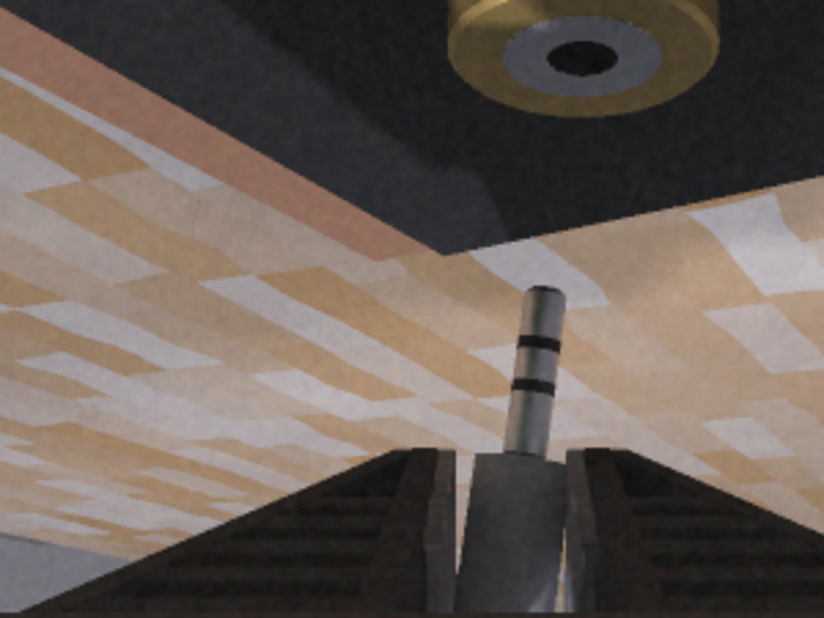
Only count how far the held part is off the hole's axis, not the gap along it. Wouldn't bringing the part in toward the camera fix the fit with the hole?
Yes
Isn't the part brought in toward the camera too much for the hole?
No
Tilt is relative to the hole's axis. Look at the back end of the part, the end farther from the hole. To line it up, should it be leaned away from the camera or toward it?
Toward it
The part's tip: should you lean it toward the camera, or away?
away
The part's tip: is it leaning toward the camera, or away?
toward
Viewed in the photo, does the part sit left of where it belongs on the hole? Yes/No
Yes
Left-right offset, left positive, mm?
2 mm
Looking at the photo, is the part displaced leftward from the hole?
Yes
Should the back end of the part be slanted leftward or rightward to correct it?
It should be slanted rightward.
